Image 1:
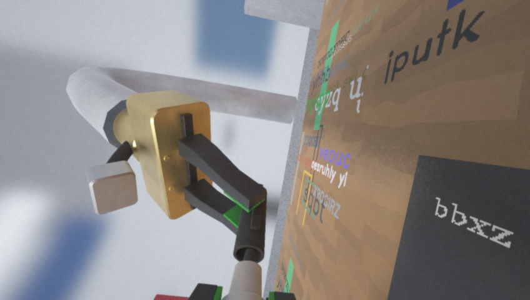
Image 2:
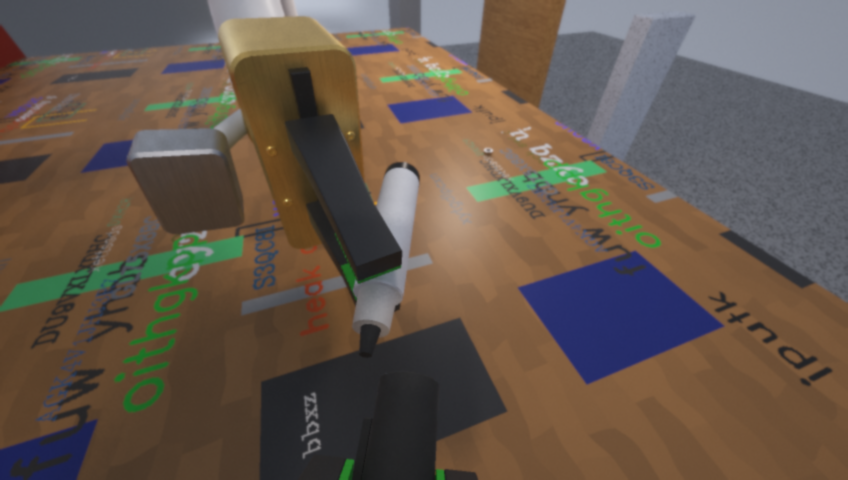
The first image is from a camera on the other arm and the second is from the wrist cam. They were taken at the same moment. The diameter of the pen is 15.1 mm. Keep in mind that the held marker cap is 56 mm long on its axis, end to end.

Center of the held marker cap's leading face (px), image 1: (248, 255)
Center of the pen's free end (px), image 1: (250, 250)
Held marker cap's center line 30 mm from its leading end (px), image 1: (253, 216)
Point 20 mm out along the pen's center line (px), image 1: (253, 221)
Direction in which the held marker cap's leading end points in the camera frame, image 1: [-0.05, 0.48, -0.88]
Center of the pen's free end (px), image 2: (365, 354)
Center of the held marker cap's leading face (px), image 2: (409, 382)
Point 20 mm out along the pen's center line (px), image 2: (351, 421)
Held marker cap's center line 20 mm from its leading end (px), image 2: (400, 458)
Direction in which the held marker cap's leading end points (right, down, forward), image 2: [0.10, -0.72, 0.69]
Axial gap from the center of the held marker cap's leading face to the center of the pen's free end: 7.6 mm
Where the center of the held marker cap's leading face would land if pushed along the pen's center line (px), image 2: (411, 359)
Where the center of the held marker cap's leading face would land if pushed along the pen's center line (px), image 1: (247, 268)
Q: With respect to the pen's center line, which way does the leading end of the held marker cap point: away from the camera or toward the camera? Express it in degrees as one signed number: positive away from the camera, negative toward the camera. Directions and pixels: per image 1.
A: 1
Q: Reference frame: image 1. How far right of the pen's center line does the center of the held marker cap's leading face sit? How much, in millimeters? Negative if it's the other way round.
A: -0.6
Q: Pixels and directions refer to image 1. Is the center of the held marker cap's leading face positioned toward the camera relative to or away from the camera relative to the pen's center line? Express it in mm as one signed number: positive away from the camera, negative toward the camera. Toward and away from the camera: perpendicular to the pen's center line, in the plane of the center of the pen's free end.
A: 15.9
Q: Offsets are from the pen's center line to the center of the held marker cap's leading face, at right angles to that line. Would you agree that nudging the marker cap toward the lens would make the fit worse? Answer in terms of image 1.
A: No
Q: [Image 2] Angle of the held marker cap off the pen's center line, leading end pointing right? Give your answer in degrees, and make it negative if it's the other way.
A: 1
